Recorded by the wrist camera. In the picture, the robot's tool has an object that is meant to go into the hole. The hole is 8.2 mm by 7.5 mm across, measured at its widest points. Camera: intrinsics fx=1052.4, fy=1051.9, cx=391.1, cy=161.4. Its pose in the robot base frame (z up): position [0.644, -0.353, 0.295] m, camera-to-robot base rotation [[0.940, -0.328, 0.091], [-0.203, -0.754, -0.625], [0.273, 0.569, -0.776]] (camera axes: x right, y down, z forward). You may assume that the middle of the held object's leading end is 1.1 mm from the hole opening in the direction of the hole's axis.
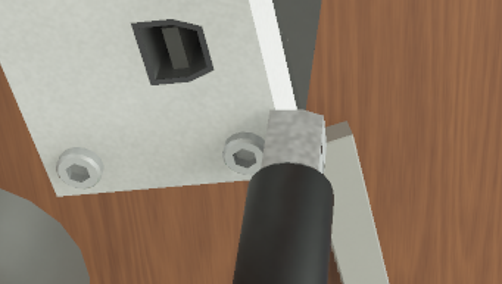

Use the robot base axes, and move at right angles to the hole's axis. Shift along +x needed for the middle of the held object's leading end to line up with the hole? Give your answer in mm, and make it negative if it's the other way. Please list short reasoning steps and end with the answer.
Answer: Move right ≈ -18.7 mm, along [0.84, -0.47, 0.27]
Move farther from the camera ≈ -6.9 mm, along [-0.45, -0.88, -0.12]
x: -18.7 × 0.84 + -6.9 × -0.45 = -12.6 mm
Answer: -12.6
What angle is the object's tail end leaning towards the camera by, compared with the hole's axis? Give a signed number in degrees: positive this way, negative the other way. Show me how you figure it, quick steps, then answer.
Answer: If it were straight, the object would be seen about 37° from end-on
It's seen about 44° from end-on
Its tail end leans 44 - 37 = 7° farther from the camera, so its leading end points closer to the camera
Answer: -7
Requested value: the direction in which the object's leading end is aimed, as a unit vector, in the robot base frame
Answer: [0.31, 0.09, -0.95]
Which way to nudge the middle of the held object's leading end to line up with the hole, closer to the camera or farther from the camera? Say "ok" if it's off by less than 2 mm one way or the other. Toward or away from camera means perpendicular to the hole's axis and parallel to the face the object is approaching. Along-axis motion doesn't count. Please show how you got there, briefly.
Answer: Leading end at [299, 129], hole at [174, 51]
Gap along the axis ≈ 1.1 mm
Pushed straight in, it lands at [299, 124]
Its miss has a component of 41.2 px farther from the camera
Scale that way ≈ 5.95 px/mm
Offset = 41.2 / 5.95 = 6.9 mm
Answer: Closer
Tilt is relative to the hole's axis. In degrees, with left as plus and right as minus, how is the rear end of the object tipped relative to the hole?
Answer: -2°
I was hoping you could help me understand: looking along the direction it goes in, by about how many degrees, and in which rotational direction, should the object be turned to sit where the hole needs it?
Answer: 6° counterclockwise
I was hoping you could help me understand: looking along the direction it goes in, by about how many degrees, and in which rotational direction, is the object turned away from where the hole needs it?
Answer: 6° clockwise
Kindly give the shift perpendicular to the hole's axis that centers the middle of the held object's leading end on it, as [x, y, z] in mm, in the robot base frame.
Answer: [-12.6, 14.8, -4.3]
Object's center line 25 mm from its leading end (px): [282, 269]
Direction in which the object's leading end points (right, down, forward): [0.02, -0.71, 0.71]
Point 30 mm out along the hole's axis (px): [124, 197]
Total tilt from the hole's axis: 7°
